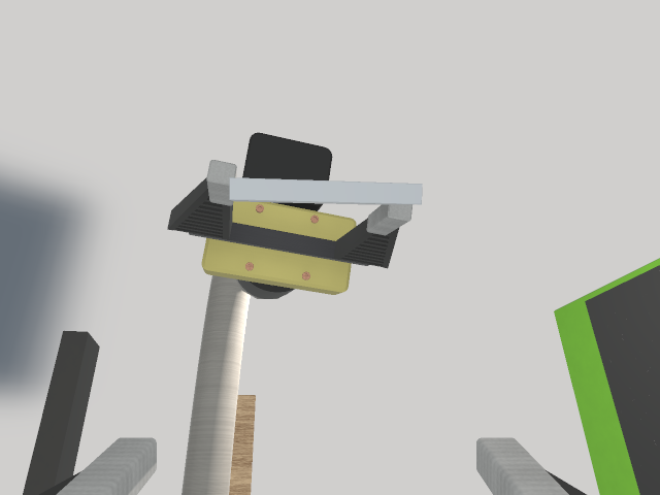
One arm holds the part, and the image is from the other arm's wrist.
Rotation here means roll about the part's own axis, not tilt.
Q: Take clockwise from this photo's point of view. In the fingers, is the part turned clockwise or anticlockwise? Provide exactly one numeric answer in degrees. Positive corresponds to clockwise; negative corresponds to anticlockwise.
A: -9.7
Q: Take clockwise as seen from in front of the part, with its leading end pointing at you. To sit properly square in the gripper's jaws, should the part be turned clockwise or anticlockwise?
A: Clockwise
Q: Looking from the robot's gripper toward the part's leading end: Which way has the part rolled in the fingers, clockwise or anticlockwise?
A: Clockwise
